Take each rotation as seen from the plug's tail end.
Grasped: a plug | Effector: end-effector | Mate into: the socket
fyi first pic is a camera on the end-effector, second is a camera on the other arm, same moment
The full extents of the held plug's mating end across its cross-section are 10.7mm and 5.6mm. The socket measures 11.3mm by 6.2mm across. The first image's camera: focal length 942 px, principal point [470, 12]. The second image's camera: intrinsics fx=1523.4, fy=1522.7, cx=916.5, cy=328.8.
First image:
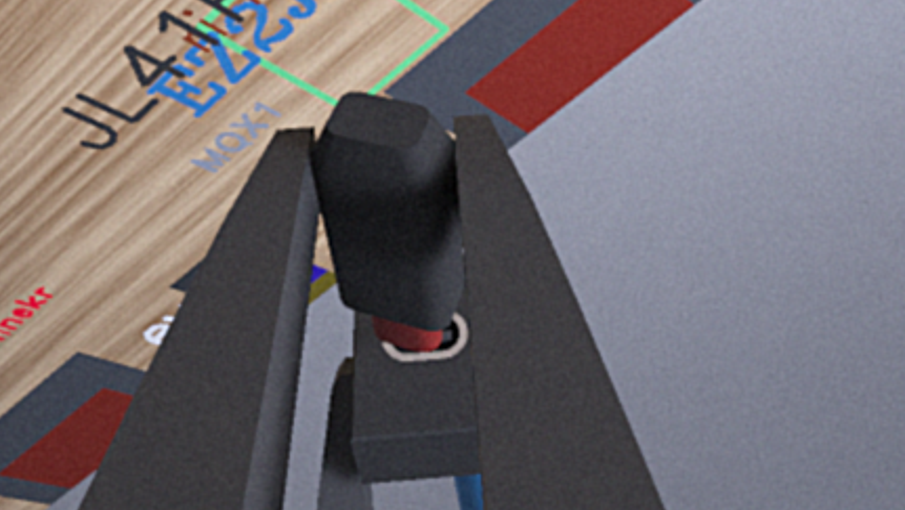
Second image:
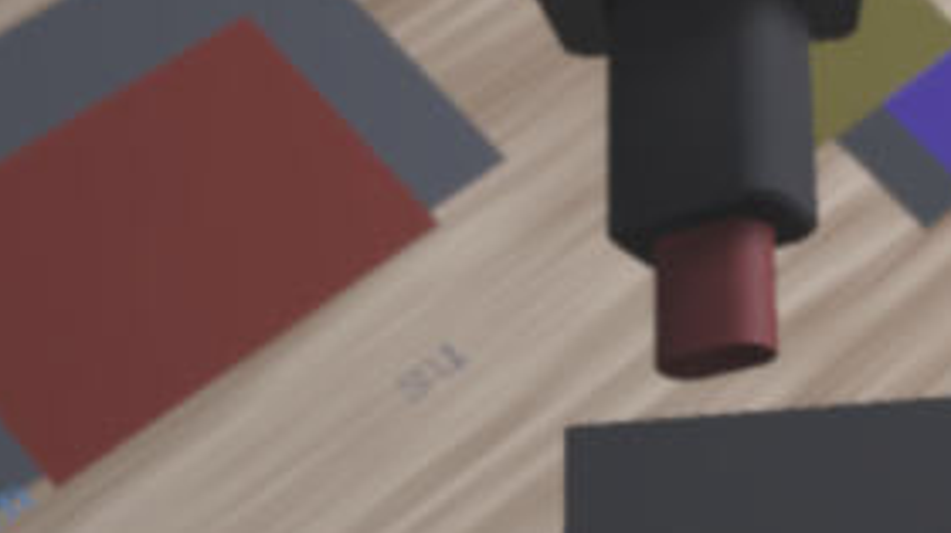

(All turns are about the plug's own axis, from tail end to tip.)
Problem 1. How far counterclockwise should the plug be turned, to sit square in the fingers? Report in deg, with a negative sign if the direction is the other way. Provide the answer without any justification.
22
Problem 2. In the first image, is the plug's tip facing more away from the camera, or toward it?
away
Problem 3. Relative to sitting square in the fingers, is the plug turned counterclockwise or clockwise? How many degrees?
22 deg clockwise
